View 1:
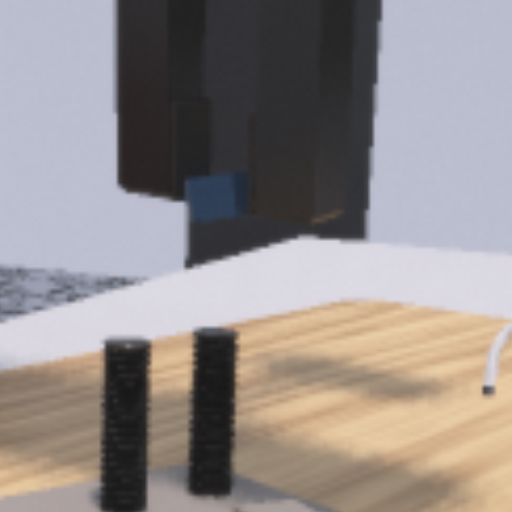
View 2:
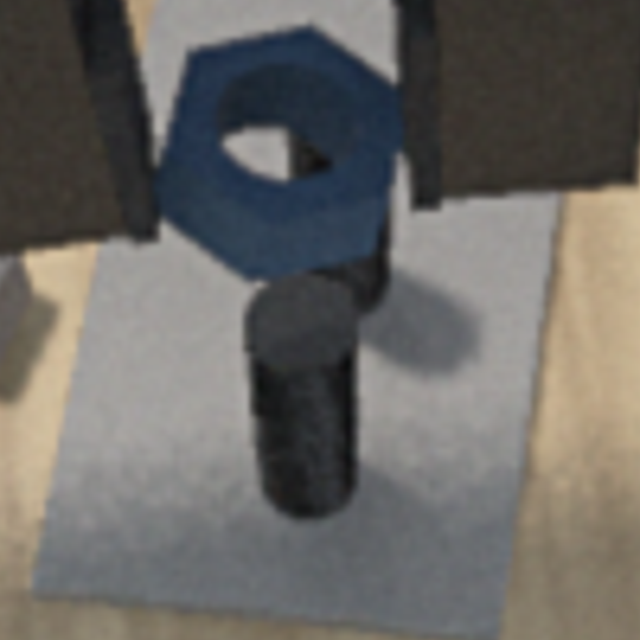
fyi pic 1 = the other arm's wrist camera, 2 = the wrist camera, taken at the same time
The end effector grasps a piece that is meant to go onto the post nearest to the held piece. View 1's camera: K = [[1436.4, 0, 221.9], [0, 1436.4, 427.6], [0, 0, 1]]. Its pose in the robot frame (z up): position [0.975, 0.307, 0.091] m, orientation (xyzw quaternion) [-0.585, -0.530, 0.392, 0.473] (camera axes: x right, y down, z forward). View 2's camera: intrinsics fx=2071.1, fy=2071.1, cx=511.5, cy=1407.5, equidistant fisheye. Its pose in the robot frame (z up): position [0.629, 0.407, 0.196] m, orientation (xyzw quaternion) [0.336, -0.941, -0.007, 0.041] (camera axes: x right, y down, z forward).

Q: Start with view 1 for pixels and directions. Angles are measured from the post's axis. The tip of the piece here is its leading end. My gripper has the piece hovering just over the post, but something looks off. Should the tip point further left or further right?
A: Further left.

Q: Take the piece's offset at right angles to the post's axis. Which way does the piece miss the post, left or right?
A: right

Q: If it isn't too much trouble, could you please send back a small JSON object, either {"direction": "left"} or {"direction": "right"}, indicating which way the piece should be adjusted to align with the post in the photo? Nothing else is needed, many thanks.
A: {"direction": "left"}

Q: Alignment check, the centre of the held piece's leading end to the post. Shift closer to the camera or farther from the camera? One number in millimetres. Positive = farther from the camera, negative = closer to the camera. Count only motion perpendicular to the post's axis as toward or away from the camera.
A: 0.4

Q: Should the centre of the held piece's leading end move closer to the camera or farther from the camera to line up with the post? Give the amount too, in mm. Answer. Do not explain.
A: farther, 0.4 mm

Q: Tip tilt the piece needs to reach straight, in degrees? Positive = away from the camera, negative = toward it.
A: +5°

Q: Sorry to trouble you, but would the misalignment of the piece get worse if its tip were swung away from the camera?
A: No

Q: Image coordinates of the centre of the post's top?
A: (215, 331)

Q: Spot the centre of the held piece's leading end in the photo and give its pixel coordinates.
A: (229, 217)

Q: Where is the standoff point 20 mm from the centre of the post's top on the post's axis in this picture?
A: (219, 234)

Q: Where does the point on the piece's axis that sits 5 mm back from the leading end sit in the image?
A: (226, 192)

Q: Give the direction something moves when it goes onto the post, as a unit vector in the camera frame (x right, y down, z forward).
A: [-0.04, 0.97, 0.24]

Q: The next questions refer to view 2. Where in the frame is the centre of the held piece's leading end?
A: (270, 185)

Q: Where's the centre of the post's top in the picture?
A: (300, 319)

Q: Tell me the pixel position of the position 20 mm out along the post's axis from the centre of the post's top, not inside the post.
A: (295, 198)

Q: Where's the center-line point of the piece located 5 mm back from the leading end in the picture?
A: (281, 147)

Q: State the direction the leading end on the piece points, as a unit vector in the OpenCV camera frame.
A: [-0.25, 0.01, 0.97]

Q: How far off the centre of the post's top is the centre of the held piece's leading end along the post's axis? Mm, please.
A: 23.6 mm

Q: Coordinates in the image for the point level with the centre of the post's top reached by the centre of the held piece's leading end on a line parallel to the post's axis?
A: (280, 329)

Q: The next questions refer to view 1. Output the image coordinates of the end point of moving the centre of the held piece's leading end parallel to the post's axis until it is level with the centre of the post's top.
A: (224, 332)
